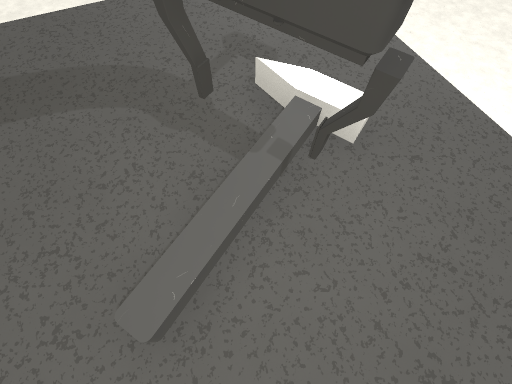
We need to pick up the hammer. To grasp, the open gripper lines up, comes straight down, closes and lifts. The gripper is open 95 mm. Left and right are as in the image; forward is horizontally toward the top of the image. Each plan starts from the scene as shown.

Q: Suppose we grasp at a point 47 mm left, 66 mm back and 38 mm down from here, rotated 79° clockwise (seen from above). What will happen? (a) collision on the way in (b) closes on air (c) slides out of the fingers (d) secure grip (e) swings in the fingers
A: a

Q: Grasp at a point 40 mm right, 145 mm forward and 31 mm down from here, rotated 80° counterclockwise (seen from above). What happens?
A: The fingers miss it, and close on air.
